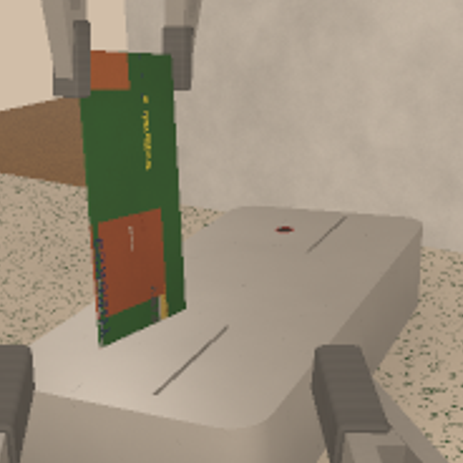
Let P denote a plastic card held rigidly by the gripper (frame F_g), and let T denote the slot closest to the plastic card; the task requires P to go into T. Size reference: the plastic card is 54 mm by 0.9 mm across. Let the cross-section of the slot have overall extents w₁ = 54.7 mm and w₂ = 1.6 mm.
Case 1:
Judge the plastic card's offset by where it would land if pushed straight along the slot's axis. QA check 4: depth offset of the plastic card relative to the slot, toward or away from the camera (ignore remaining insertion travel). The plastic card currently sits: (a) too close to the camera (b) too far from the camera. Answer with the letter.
b
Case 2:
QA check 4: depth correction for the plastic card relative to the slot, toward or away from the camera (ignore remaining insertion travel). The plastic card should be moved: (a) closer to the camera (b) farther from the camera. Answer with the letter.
a
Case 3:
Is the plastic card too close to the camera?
No.
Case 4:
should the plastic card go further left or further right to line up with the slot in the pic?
further right
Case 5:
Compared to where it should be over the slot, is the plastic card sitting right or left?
left
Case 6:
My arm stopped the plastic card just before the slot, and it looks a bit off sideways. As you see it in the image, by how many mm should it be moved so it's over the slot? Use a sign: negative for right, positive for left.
-15 mm
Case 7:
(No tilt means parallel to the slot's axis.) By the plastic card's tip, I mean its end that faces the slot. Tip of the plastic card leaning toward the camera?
Yes
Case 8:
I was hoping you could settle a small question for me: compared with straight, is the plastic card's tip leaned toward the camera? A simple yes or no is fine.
Yes
